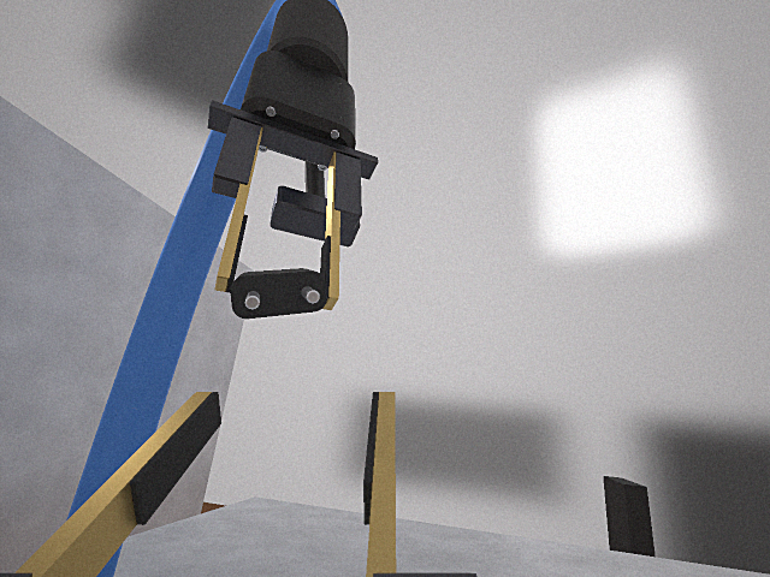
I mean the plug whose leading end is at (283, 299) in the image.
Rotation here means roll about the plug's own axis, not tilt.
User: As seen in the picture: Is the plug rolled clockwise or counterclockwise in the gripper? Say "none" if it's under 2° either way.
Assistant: Counterclockwise
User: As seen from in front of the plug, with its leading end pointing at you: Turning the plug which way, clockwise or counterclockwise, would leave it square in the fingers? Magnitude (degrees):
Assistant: Clockwise, 16°
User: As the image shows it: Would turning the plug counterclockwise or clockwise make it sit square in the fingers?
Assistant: Clockwise
